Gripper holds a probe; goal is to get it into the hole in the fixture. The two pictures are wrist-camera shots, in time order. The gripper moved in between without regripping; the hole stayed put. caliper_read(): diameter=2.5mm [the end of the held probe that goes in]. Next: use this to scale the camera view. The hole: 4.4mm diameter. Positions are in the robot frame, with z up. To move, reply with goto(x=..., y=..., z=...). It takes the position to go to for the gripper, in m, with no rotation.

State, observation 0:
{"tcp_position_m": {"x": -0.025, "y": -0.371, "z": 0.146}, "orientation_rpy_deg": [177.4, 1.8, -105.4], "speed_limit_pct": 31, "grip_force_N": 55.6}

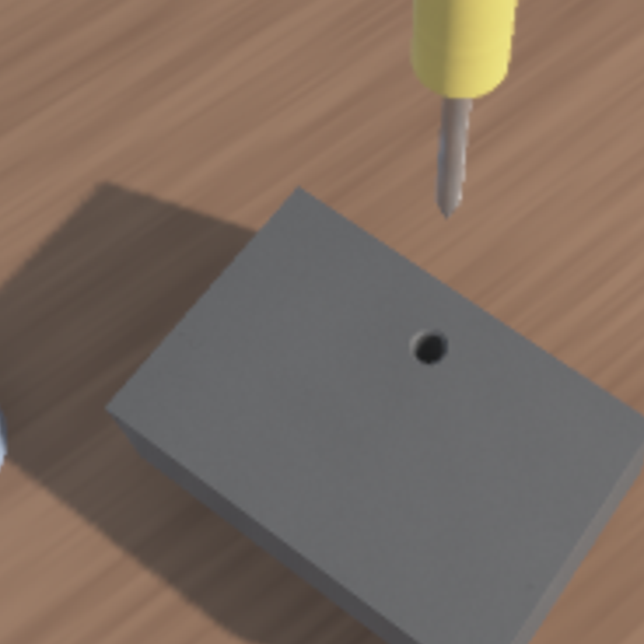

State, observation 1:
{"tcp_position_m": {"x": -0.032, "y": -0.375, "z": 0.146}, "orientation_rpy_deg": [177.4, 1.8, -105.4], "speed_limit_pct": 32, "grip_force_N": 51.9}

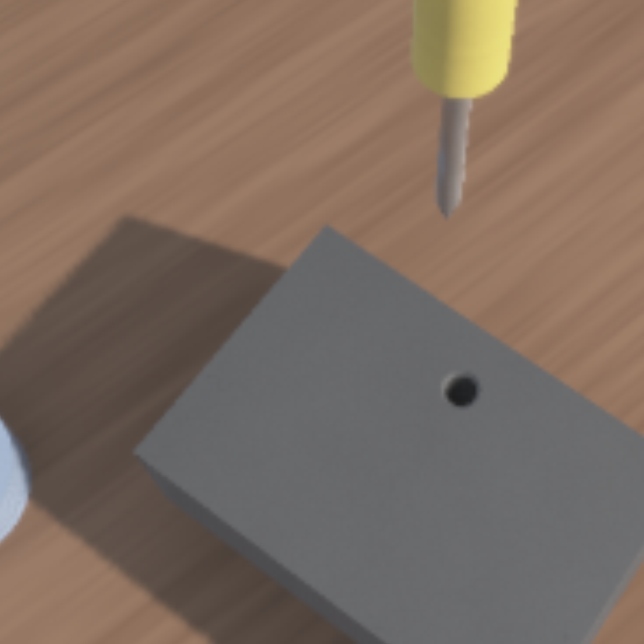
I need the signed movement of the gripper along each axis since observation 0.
{"x": -0.007, "y": -0.004, "z": 0.000}

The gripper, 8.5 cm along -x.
goto(x=-0.117, y=-0.375, z=0.146)
